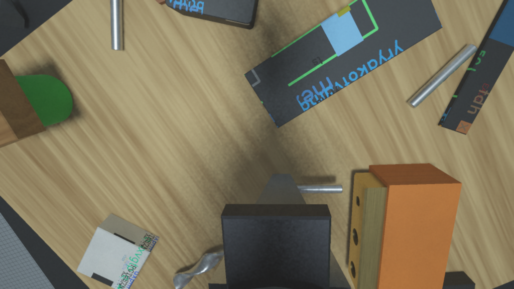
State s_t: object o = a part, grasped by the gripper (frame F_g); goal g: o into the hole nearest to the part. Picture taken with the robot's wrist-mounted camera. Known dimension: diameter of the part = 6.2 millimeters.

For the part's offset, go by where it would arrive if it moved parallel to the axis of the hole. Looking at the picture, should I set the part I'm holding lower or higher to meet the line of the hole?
lower
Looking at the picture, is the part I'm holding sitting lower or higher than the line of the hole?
higher
